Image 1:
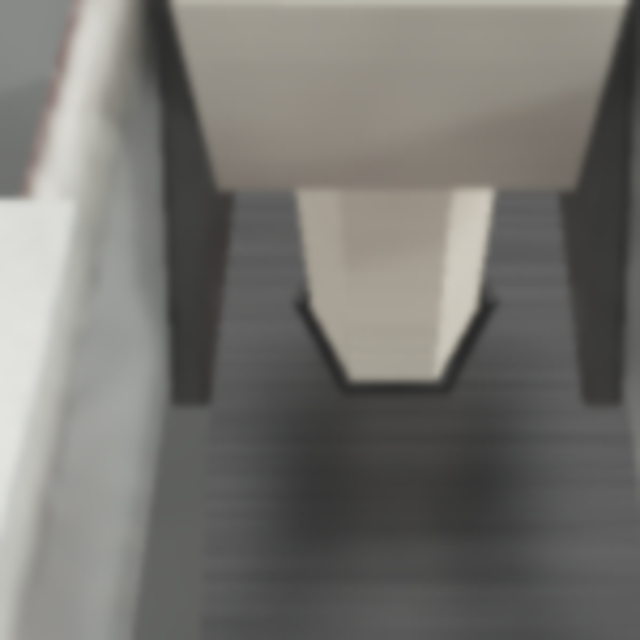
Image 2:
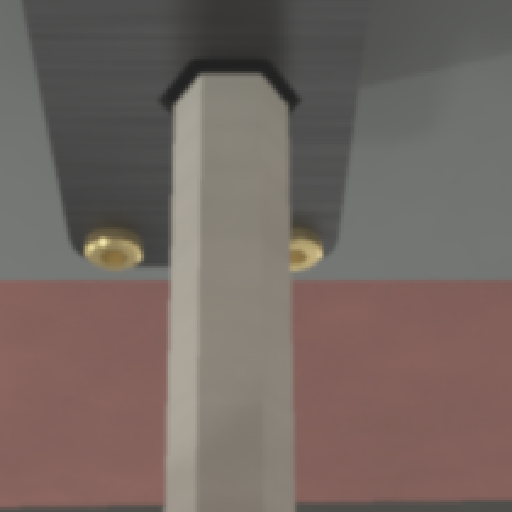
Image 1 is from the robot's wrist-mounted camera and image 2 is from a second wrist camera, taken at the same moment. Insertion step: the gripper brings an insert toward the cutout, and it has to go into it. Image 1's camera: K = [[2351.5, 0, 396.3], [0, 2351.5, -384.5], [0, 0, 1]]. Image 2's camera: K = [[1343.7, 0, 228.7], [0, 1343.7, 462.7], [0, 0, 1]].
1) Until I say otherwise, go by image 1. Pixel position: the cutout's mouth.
(395,300)
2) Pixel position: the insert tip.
(393,307)
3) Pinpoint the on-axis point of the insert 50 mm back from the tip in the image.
(395,108)
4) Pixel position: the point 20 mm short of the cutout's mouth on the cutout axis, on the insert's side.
(395,235)
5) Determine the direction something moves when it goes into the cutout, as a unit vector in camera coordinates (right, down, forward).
[0.00, 0.47, 0.88]
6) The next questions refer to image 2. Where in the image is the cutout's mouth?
(229,100)
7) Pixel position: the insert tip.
(231,106)
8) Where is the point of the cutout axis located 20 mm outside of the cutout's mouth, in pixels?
(230,264)
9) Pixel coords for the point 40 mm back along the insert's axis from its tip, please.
(230,459)
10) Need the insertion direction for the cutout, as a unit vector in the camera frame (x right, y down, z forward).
[0.00, -0.92, 0.40]
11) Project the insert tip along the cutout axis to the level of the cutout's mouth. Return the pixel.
(231,96)
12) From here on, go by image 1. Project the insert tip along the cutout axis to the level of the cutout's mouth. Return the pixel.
(393,311)
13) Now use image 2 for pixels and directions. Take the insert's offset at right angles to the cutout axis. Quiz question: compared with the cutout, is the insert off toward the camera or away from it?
Toward it
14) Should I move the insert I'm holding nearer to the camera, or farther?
I should move it farther.
